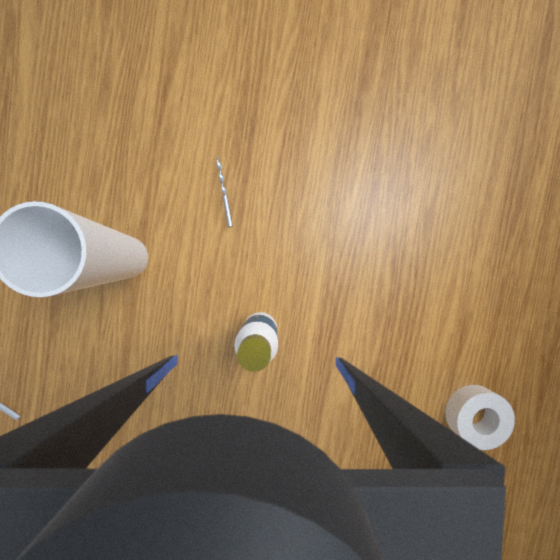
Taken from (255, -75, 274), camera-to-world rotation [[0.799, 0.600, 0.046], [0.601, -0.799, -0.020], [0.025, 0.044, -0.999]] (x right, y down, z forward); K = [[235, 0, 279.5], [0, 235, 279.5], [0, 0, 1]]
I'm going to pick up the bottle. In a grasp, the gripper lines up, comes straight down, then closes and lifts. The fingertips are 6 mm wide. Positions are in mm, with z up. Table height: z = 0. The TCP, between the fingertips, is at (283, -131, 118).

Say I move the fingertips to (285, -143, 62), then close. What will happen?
It's held firmly, and lifts cleanly.

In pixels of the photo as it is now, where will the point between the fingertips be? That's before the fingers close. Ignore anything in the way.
(255, 348)

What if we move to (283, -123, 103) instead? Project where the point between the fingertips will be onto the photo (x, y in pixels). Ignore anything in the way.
(264, 344)

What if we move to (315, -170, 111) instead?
(261, 427)
